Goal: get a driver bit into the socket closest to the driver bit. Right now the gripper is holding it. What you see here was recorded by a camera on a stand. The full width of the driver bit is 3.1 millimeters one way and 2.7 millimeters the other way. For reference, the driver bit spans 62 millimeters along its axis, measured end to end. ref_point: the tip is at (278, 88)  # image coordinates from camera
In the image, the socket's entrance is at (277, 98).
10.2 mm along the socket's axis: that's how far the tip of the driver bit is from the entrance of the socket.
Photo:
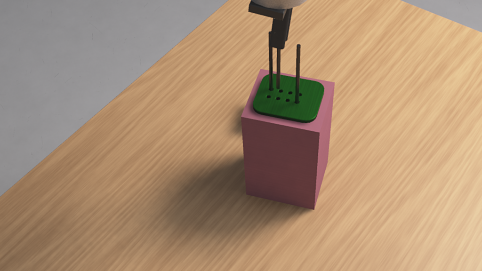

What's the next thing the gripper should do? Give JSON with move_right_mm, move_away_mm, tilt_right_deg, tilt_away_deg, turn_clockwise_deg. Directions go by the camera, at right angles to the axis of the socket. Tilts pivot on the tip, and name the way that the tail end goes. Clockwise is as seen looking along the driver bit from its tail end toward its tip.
{"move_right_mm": -0.2, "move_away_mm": -0.9, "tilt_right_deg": -1, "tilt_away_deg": -4, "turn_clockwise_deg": 0}
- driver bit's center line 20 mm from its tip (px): (278, 67)
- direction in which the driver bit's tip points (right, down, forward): [0.02, 0.69, 0.72]
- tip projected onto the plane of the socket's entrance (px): (278, 97)
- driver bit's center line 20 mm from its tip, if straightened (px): (278, 69)
